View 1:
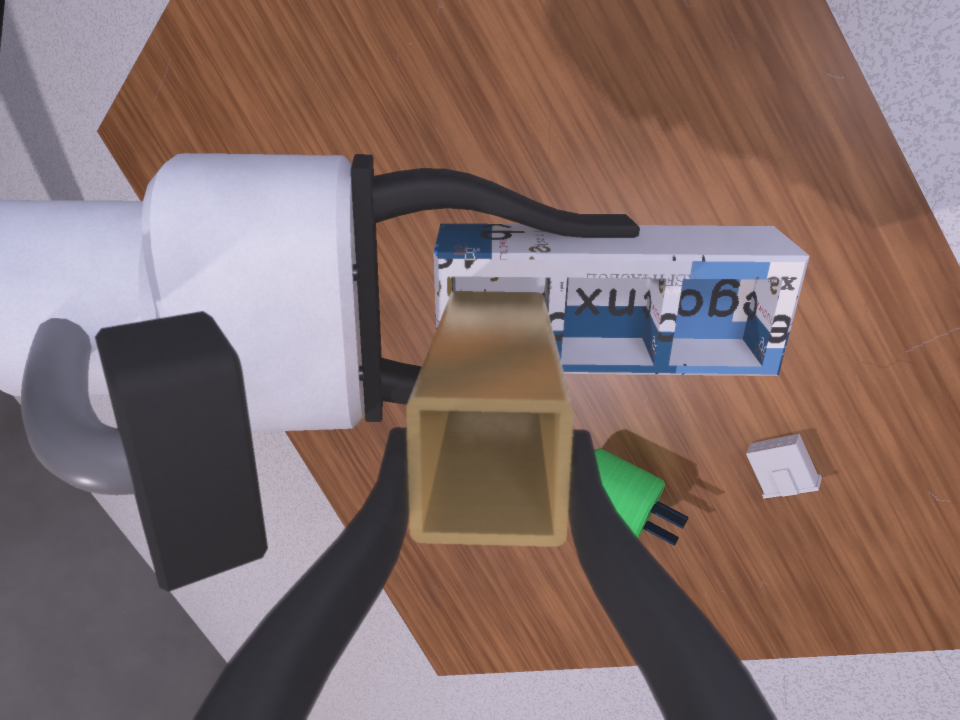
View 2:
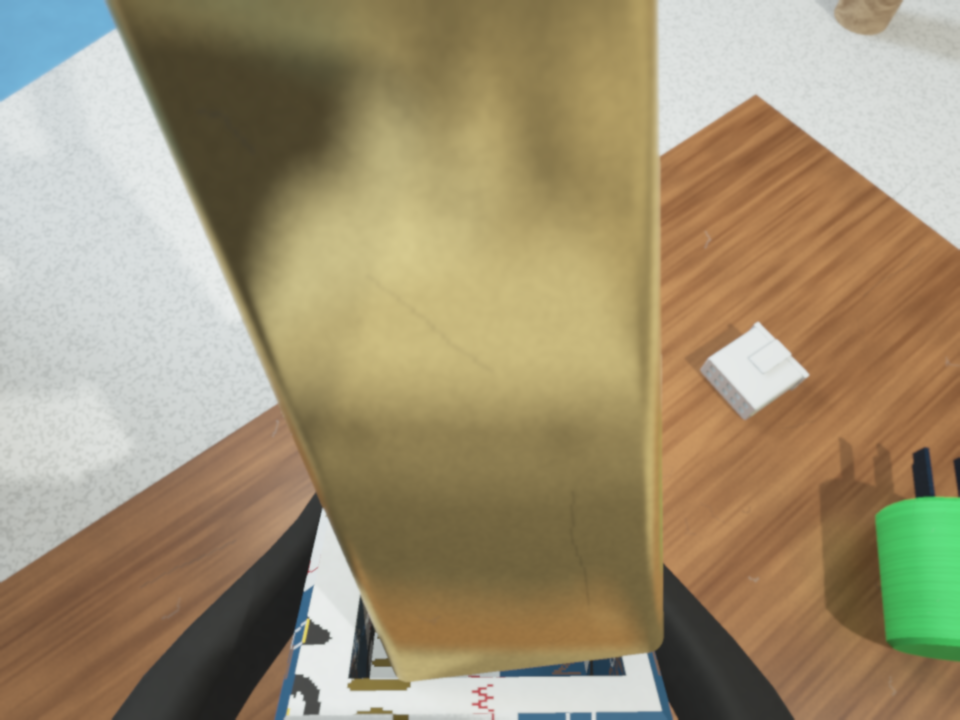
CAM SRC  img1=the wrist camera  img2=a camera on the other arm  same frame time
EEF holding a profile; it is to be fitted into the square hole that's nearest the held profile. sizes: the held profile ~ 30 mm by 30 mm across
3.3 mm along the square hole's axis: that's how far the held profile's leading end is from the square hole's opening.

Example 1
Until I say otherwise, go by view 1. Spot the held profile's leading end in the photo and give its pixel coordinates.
[496, 337]

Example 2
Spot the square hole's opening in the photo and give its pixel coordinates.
[500, 321]

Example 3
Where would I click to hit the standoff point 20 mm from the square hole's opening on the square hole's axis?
[500, 350]

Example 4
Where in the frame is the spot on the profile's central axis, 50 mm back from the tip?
[493, 391]

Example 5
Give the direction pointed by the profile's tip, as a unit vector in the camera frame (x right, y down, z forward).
[0.03, -0.31, 0.95]

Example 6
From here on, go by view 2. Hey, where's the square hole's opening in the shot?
[483, 564]

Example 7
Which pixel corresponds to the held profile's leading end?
[517, 555]

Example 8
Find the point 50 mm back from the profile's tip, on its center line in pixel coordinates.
[439, 167]

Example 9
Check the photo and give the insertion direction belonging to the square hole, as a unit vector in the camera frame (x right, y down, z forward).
[-0.04, 0.83, 0.55]

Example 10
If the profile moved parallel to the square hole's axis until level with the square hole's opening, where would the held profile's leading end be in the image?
[515, 572]

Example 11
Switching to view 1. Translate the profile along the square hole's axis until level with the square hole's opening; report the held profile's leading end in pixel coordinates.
[496, 332]

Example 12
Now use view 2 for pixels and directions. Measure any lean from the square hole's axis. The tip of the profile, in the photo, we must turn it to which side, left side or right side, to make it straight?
left

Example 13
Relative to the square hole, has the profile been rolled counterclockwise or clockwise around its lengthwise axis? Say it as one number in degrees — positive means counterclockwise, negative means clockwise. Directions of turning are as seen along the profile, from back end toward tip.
0

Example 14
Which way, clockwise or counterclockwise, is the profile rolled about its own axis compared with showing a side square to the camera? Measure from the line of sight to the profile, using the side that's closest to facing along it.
Clockwise

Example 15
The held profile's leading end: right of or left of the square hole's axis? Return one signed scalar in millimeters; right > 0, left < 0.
4

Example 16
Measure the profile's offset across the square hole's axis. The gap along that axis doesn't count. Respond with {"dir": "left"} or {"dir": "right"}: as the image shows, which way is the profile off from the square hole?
{"dir": "right"}

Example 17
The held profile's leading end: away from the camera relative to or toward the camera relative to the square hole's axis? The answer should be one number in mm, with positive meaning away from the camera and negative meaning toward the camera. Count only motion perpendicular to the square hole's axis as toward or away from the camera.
-1

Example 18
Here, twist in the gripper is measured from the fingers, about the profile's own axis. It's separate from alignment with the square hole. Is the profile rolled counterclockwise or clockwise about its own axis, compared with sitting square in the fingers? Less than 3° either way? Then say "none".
none

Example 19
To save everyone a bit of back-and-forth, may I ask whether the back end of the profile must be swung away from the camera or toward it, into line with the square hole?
Away

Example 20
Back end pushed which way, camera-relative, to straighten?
Away from the camera.

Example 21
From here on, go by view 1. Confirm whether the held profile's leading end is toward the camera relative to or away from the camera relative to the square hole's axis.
Away

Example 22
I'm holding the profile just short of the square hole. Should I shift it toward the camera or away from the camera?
I should shift it toward the camera.
